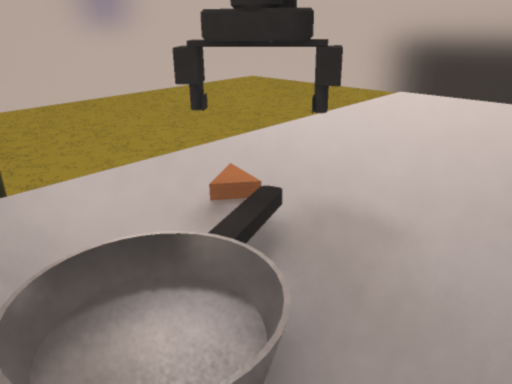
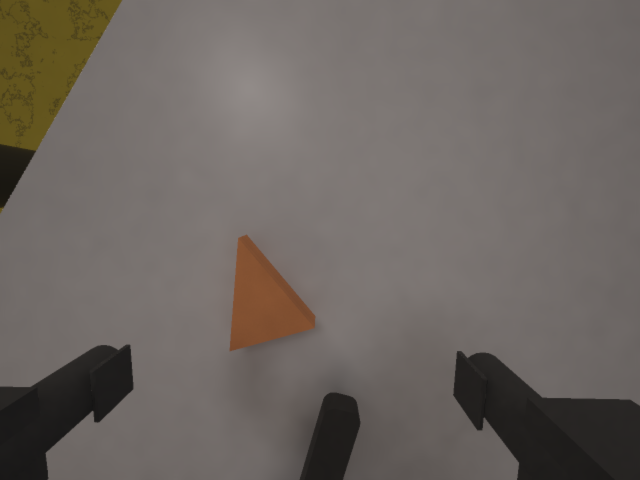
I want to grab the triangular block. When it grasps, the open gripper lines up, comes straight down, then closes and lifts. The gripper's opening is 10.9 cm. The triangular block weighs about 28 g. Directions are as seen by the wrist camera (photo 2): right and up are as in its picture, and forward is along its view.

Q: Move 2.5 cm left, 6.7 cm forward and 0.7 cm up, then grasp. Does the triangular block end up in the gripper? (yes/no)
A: no

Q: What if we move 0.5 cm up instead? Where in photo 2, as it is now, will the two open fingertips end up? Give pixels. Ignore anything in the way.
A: [132, 350] and [454, 357]

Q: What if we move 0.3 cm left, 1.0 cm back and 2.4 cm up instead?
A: [99, 301] and [461, 308]

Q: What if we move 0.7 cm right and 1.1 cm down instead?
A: [154, 399] and [475, 406]

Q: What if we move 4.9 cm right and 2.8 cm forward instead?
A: [286, 337] and [534, 342]

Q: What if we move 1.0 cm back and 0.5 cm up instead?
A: [110, 366] and [470, 373]

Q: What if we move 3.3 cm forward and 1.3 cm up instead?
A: [181, 304] and [417, 308]

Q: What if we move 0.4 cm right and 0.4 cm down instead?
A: [145, 379] and [467, 385]

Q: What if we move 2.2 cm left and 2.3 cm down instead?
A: [67, 434] and [389, 441]
